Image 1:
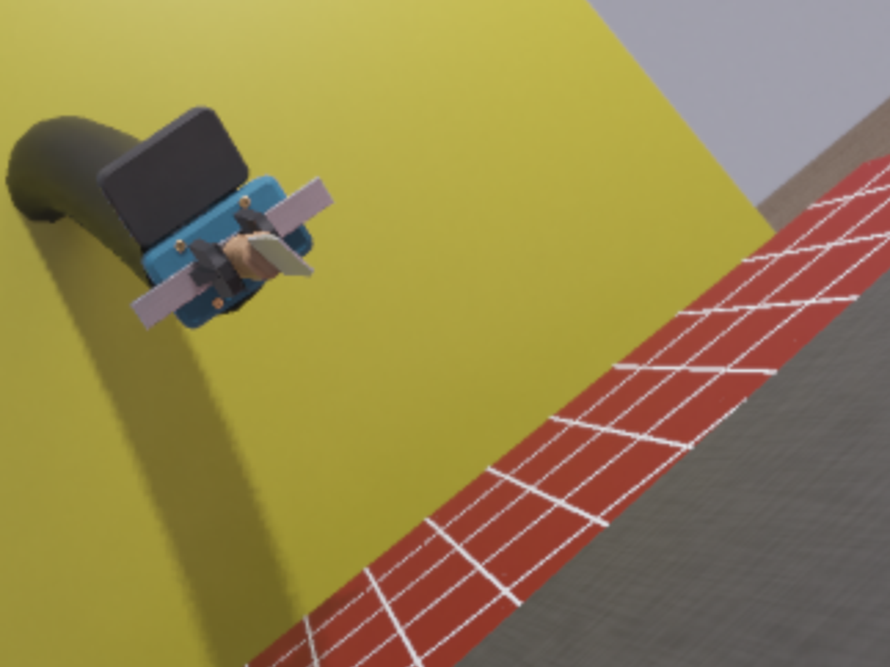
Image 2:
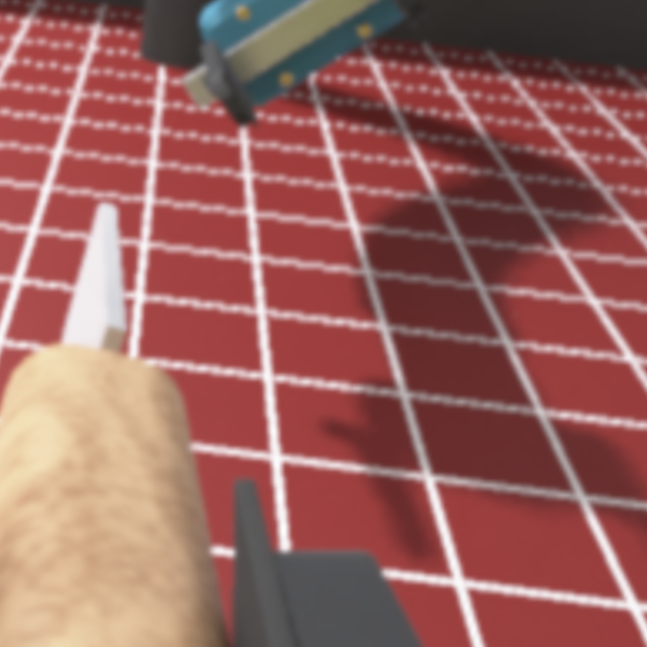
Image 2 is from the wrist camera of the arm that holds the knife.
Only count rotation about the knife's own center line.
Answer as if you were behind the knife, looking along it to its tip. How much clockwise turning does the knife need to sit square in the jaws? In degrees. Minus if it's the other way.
-15.4
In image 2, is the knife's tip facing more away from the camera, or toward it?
away
